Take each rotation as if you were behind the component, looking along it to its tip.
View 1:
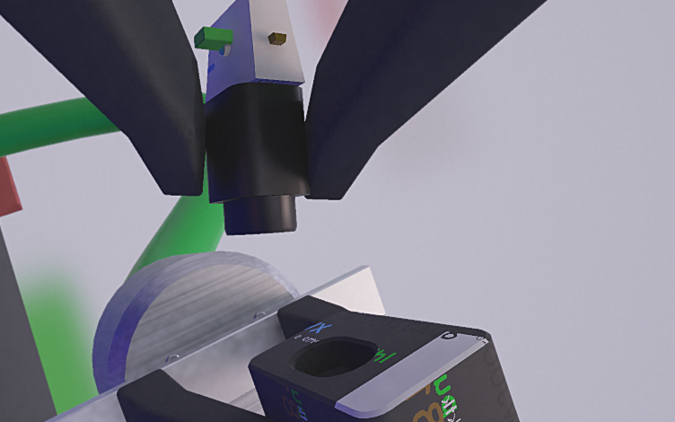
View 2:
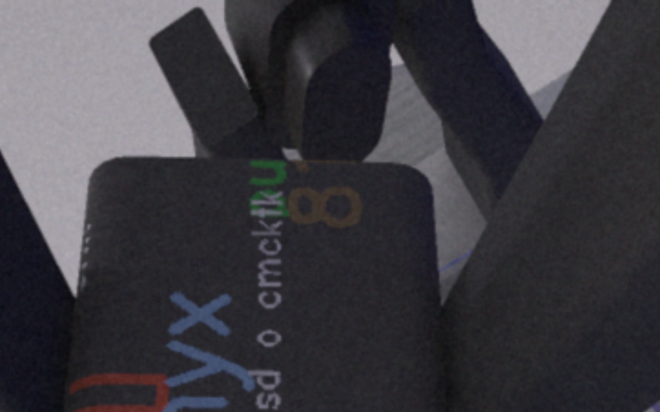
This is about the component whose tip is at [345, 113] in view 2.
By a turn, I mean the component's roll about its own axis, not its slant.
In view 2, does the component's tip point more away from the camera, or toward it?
Toward

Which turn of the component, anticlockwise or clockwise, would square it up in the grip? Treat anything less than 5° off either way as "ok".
Clockwise
